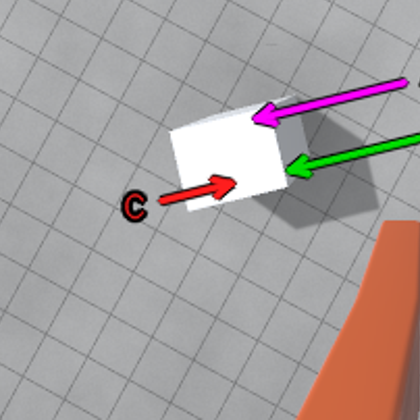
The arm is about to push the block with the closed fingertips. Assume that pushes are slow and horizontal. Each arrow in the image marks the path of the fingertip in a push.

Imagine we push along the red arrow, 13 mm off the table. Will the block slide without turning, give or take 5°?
No.
